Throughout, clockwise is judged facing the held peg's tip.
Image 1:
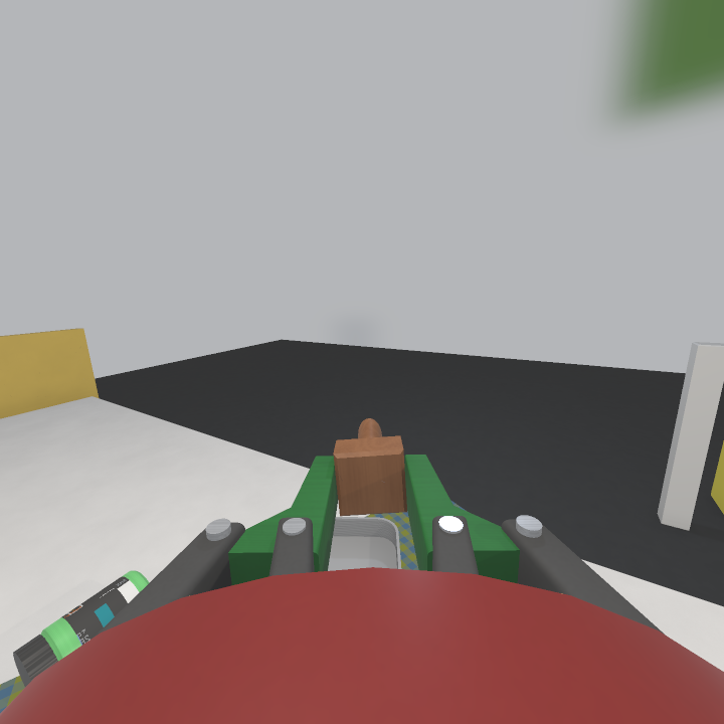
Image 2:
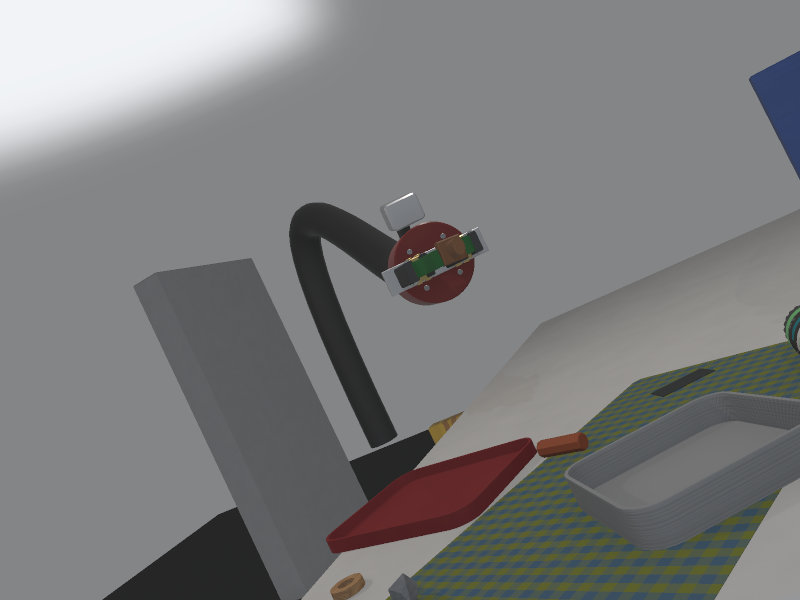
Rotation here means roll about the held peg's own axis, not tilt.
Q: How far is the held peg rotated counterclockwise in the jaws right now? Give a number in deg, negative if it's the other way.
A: -3.2
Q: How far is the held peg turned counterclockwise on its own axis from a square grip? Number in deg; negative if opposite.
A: -3.2
